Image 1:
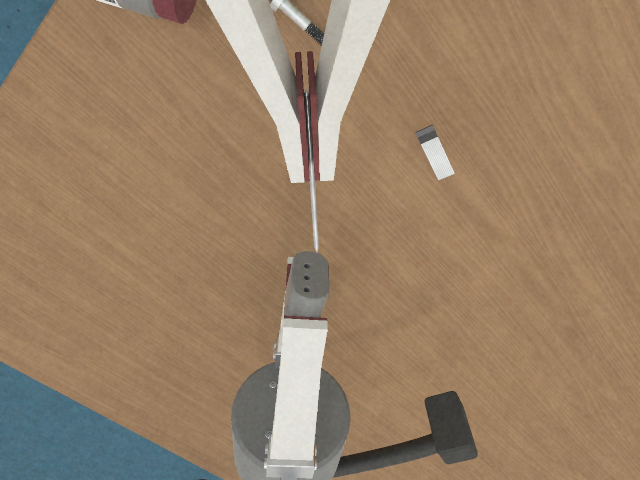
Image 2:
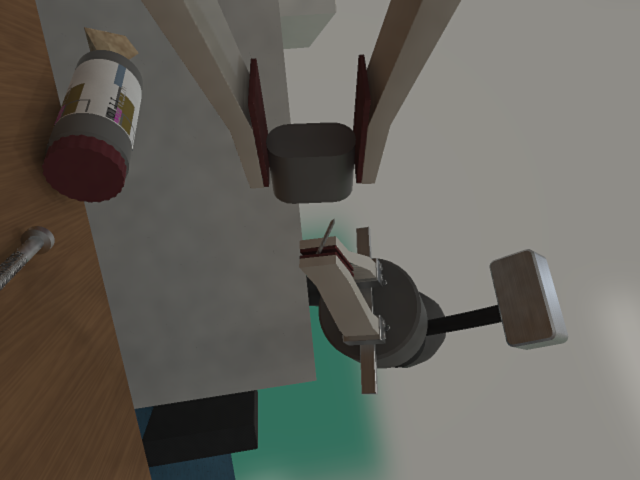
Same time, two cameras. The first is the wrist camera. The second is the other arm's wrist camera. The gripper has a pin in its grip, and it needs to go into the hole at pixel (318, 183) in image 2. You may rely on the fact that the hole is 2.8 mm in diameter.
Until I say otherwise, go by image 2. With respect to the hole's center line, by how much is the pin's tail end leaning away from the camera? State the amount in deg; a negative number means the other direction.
14
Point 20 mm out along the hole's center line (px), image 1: [315, 245]
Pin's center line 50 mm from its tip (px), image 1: [309, 133]
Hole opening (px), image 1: [307, 277]
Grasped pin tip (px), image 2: [334, 219]
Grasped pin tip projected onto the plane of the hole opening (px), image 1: [307, 287]
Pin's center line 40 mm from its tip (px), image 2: [318, 252]
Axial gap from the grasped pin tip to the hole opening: 21.8 mm
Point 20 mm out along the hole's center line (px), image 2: [319, 216]
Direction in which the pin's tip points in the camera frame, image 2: [0.17, -0.38, -0.91]
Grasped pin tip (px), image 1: [316, 252]
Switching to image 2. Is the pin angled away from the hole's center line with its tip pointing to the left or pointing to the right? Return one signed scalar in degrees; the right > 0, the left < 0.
11
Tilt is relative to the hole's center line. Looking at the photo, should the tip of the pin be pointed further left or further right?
It should be pointed further left.
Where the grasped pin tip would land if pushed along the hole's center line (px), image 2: [334, 183]
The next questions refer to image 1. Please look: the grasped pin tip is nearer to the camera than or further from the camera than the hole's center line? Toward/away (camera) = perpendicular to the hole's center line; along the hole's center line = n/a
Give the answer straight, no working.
Nearer
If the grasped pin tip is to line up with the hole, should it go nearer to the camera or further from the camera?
Further
